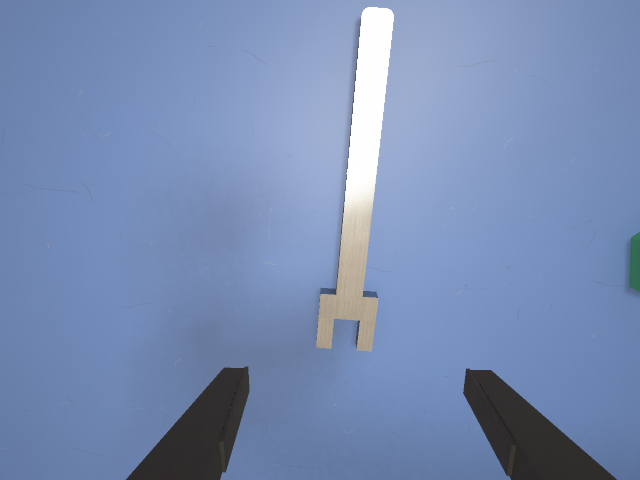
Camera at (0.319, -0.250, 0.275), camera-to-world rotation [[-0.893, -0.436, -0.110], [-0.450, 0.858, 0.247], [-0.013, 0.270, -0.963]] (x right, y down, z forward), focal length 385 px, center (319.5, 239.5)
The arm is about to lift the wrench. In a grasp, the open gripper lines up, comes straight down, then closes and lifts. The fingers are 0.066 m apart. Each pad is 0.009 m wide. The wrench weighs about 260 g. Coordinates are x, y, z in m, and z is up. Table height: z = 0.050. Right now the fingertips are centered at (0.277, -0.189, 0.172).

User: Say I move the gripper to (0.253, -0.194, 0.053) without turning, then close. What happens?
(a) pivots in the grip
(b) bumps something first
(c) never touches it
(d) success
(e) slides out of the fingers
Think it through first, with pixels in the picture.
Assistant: Open fingertips: (325, 266) and (433, 266)
Their height above the table: 0.003 m
Way in: clear.
The fingers overlap it by 0.007 m from their tips.
Width at the pads: 0.016 m
Once gripped, the pads press on it head-on.
Weight: about 260 g
Center of mass: (357, 212), 0.033 m horizontally from the middle of where it's gripped
The pads can hold that.
Answer: d

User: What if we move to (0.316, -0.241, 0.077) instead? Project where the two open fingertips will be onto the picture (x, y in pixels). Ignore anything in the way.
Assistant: (257, 151) and (388, 151)

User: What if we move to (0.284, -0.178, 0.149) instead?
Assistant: (231, 354) and (409, 356)

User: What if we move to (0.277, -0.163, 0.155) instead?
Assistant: (229, 403) and (409, 405)

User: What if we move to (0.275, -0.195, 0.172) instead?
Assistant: (264, 365) and (481, 367)

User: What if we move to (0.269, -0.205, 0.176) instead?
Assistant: (295, 355) and (524, 357)

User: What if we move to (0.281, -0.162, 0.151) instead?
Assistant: (220, 393) and (396, 395)

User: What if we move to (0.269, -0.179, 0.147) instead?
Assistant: (269, 366) and (443, 368)
